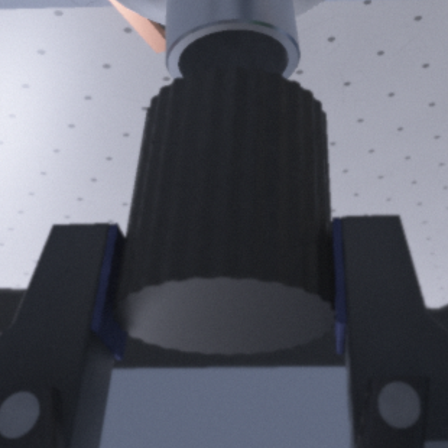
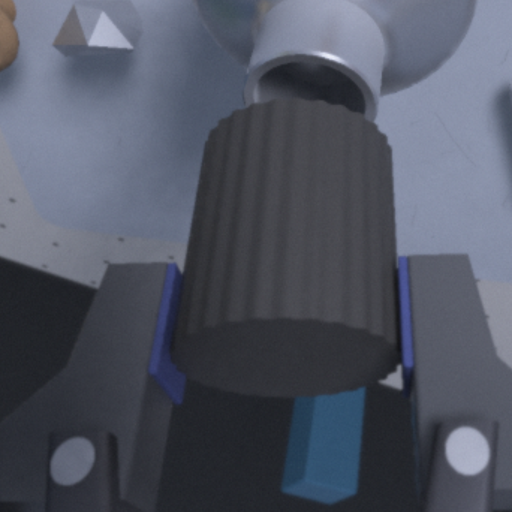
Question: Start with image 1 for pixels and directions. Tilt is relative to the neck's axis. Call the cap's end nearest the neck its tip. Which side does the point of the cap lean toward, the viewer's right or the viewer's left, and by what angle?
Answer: The viewer's right, 6°
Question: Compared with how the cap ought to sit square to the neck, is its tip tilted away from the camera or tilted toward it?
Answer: Away from the camera
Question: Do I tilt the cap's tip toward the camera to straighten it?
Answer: Yes.
